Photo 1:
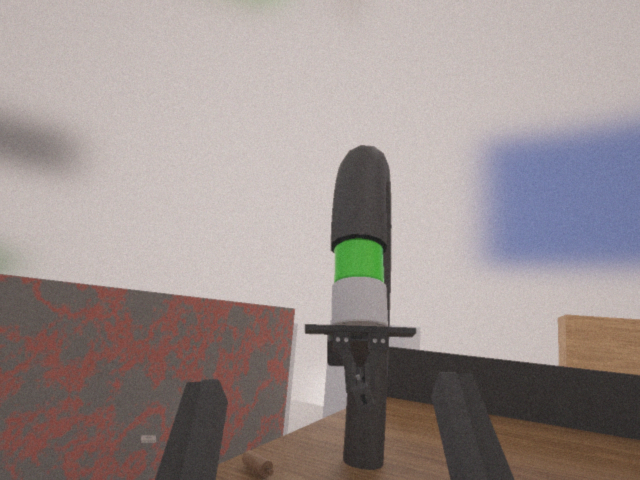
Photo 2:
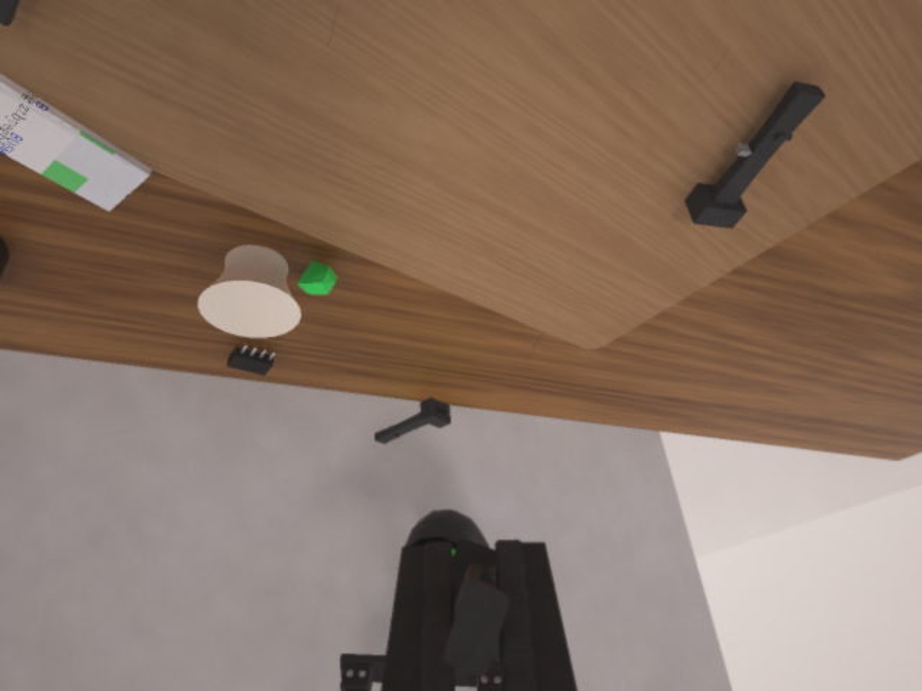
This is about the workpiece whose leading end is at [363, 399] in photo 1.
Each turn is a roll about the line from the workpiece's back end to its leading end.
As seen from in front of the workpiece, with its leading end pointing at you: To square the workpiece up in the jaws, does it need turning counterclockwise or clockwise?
clockwise
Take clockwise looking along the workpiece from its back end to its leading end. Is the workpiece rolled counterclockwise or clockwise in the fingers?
clockwise
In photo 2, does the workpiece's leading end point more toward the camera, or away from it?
away
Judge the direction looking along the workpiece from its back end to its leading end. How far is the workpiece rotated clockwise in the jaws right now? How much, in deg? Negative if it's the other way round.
22
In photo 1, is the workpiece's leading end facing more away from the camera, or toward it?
toward
